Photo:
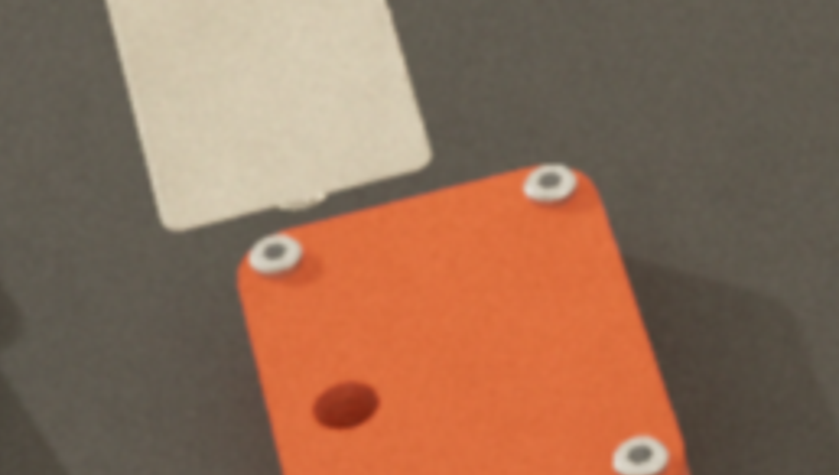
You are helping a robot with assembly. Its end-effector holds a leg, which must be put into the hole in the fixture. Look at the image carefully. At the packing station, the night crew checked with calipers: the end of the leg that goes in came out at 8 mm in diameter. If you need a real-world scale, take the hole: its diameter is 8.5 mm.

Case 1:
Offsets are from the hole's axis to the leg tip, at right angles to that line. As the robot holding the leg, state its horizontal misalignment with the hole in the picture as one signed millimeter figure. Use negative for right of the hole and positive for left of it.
-2.0 mm
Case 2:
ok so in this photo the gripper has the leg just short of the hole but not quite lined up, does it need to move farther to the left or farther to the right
farther to the left
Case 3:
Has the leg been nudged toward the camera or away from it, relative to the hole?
Away from it
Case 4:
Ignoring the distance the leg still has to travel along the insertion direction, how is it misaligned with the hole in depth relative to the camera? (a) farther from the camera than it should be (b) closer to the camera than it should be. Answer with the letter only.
a
